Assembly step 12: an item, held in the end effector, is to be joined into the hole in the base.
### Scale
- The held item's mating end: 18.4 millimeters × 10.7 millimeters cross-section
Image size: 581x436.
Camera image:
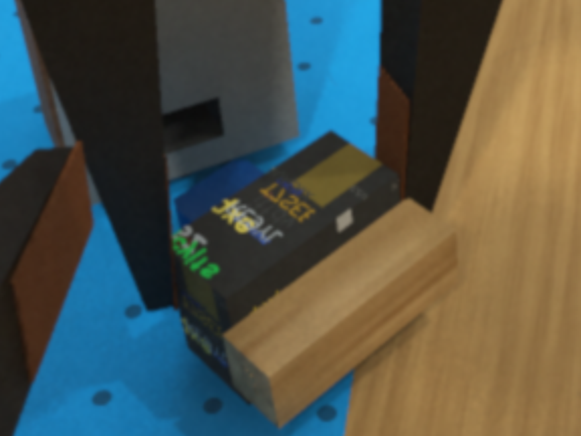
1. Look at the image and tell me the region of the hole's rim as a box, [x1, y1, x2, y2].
[136, 96, 224, 161]
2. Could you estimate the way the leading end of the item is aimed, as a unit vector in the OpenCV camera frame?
[-0.68, -0.38, 0.63]
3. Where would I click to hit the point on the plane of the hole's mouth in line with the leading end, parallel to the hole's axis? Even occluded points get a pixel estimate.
(175, 136)
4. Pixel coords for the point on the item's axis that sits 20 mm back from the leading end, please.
(268, 244)
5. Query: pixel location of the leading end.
(207, 195)
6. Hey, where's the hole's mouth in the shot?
(181, 129)
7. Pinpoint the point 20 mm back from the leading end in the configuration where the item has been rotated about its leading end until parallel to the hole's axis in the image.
(240, 257)
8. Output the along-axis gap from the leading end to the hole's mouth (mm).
21.6
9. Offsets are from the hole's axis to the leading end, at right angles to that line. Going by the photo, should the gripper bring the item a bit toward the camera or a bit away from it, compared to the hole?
A bit toward the camera, 1.0 mm.
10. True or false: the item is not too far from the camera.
False
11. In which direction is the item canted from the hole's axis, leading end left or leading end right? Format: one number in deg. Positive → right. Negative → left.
-17
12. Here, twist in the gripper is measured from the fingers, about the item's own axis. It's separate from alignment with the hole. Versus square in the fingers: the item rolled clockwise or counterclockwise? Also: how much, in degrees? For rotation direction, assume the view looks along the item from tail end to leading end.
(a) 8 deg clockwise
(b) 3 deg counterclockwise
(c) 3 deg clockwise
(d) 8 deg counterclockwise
d
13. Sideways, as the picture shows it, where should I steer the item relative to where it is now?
Further right
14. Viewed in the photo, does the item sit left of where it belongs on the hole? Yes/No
Yes
